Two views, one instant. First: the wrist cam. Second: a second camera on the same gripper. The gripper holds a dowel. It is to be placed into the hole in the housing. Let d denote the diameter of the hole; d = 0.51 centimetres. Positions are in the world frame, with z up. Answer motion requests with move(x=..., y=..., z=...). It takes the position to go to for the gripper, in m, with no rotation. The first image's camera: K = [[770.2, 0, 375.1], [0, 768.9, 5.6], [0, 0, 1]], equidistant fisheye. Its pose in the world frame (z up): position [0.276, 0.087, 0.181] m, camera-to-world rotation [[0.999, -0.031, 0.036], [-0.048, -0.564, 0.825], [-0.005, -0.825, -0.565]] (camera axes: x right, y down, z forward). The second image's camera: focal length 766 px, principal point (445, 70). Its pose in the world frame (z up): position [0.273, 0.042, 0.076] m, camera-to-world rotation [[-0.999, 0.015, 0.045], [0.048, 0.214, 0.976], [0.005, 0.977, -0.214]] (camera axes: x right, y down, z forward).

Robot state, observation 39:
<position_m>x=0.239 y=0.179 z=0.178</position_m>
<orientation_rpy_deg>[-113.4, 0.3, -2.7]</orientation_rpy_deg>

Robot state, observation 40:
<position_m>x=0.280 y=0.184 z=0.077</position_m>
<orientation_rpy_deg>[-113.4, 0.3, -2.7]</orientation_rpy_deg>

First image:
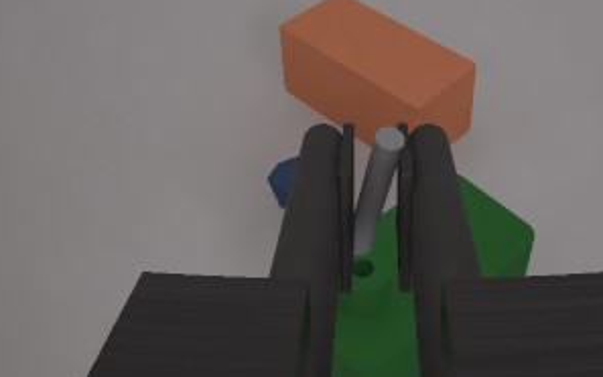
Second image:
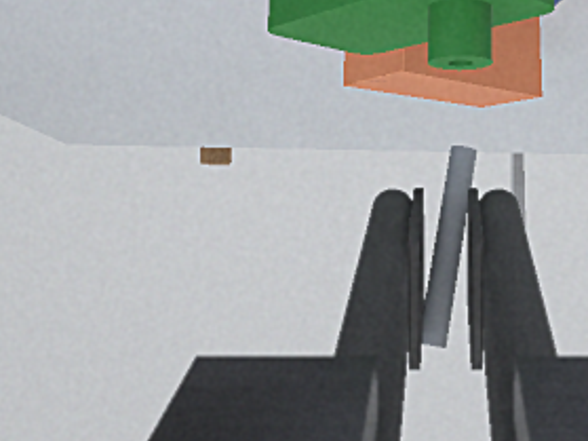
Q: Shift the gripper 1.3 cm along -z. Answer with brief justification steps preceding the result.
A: Now at x=0.280 y=0.184 z=0.077
Move by x=0.000 y=0.000 z=-0.013
x: 0.280 + 0.000 = 0.280
y: 0.184 + 0.000 = 0.184
z: 0.077 - 0.013 = 0.064
Answer: move(x=0.280, y=0.184, z=0.064)
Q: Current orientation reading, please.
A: [-113.4, 0.3, -2.7]
